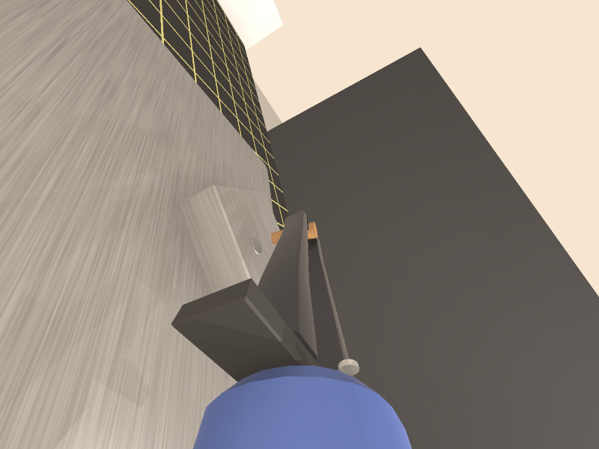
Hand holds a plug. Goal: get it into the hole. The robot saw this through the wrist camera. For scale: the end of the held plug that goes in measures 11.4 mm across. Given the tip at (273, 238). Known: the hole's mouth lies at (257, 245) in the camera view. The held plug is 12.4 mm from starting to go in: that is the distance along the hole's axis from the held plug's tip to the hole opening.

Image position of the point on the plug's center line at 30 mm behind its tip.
(311, 230)

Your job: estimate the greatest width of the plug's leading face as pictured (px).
12 px

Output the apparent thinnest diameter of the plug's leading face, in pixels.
4 px

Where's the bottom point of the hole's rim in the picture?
(260, 253)

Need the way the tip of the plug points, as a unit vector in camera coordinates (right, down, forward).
[-0.96, 0.21, 0.21]

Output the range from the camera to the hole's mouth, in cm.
16.6 cm

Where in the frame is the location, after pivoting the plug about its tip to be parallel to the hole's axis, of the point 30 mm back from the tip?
(308, 225)

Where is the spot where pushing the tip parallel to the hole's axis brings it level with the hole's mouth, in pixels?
(259, 243)

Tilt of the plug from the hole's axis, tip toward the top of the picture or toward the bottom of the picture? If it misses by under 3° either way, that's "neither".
up

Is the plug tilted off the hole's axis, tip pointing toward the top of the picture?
yes

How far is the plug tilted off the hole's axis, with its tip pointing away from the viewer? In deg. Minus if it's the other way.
-4.0

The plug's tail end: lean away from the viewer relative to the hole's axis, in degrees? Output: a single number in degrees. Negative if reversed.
4.0

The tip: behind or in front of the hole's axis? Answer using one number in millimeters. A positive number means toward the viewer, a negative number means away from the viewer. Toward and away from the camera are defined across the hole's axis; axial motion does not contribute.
-3

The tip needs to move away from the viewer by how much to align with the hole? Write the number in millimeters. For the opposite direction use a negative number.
-3
